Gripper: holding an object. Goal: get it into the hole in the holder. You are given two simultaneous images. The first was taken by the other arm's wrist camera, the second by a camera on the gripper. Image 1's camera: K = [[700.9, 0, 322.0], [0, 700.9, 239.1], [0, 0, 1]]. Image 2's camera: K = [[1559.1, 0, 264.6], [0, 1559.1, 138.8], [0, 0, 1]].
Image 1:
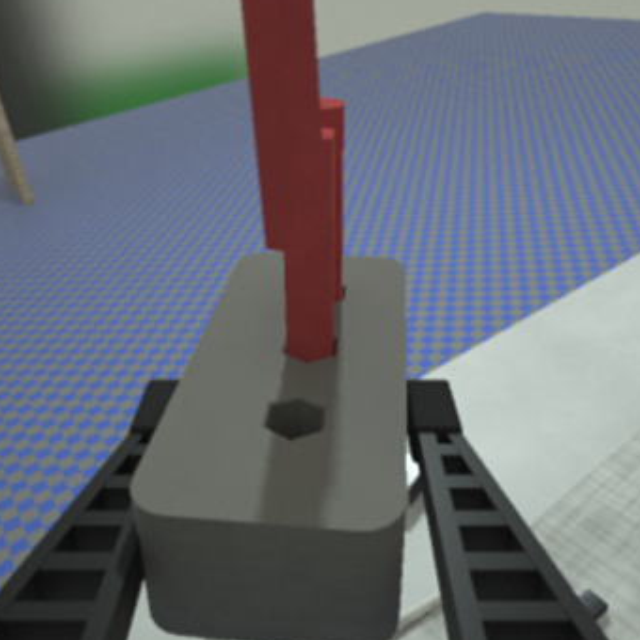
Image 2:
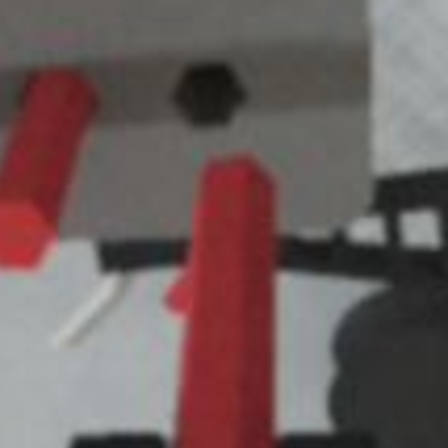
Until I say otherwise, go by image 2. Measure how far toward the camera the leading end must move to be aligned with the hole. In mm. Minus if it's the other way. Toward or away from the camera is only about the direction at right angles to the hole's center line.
-2
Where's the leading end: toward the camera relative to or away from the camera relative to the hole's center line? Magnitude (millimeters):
Toward, 2 mm
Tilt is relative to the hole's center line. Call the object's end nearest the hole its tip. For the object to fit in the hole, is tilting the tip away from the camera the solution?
Yes
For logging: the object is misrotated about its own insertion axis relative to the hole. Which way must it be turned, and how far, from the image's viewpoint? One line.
clockwise 11 degrees
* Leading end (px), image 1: (296,239)
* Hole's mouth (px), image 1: (295,416)
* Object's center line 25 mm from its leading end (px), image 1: (281,55)
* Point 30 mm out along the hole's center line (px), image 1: (291,251)
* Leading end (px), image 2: (234,188)
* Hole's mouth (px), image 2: (209,96)
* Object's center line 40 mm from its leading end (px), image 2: (226,383)
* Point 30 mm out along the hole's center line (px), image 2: (200,186)
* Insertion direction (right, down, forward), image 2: [0.00, -0.39, 0.92]
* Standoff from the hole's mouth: 34 mm
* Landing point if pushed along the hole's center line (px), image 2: (239,85)
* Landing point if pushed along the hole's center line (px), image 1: (300,434)
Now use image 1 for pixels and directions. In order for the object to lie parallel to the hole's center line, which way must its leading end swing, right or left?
Left
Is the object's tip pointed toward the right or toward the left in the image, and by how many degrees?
Toward the right, 3°
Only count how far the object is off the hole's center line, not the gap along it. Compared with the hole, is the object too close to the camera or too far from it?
Too close
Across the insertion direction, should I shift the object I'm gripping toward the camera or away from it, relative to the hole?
I should shift it away from the camera.
